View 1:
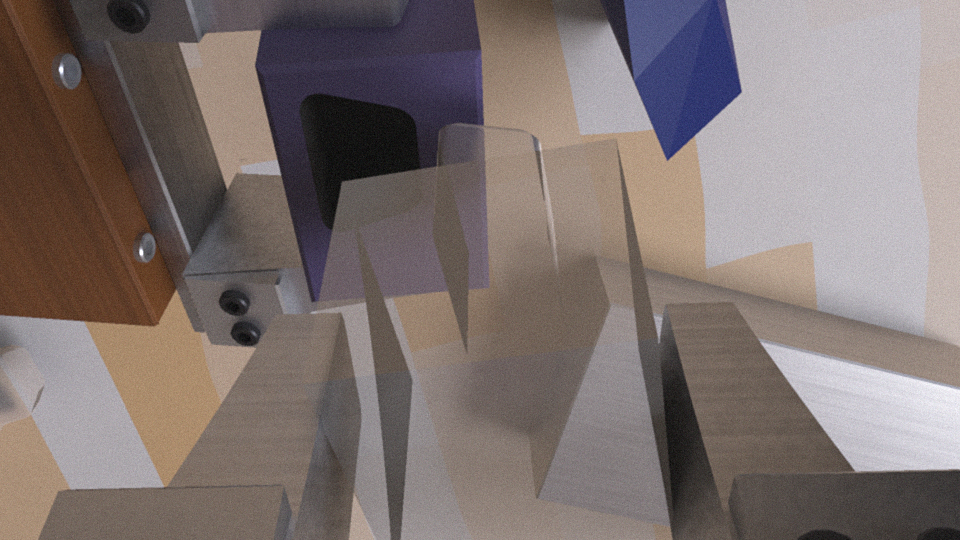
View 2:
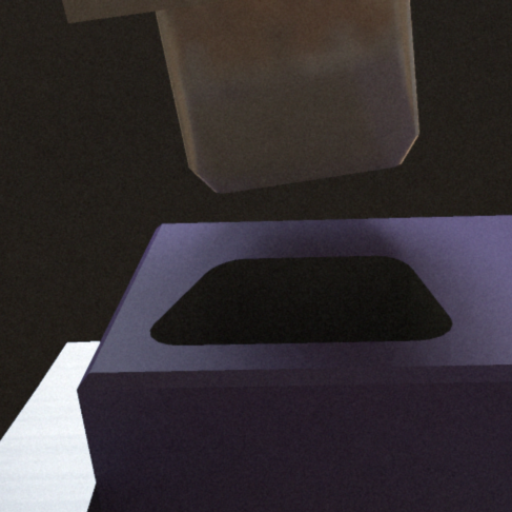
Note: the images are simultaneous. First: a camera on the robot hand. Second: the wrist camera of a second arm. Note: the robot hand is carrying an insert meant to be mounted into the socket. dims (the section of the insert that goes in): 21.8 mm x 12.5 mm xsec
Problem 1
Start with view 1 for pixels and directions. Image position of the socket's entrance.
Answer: (365, 164)
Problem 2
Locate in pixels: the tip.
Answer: (499, 175)
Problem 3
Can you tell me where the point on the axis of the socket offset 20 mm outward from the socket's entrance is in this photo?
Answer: (363, 264)
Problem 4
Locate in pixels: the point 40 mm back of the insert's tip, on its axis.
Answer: (506, 401)
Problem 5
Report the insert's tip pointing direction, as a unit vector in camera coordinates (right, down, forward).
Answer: [0.00, -0.66, 0.75]
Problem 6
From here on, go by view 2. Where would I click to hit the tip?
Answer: (304, 157)
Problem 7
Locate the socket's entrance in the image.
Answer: (304, 296)
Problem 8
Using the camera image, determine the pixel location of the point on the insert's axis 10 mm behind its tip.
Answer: (290, 60)
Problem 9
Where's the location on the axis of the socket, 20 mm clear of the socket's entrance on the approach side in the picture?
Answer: (288, 63)
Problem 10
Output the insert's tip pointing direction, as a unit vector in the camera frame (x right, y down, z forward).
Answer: [0.10, 0.84, 0.53]
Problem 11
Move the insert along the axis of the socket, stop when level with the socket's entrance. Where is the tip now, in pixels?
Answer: (307, 210)
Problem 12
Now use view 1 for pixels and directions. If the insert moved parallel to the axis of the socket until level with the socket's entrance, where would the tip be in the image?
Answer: (495, 149)
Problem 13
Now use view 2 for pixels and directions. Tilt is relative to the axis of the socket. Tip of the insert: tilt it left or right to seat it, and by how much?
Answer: Left by 4°
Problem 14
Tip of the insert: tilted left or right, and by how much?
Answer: Right by 4°
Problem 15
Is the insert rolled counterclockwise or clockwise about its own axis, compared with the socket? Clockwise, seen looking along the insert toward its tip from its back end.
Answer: counterclockwise
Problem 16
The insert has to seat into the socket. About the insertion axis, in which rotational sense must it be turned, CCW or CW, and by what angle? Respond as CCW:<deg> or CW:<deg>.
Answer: CW:9
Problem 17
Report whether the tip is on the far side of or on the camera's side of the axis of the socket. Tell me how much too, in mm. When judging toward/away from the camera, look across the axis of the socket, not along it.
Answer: far side, 18.4 mm
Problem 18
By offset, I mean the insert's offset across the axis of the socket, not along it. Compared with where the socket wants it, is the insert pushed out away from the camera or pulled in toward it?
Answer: Pushed out
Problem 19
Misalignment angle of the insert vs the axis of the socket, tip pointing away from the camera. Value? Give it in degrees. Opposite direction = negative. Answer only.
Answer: 4
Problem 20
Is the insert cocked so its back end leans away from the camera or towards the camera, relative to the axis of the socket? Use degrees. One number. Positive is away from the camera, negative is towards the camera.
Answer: -4
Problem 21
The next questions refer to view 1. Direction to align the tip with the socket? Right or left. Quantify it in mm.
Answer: left, 18.3 mm
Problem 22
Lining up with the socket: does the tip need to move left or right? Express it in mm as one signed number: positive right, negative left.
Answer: -18.3
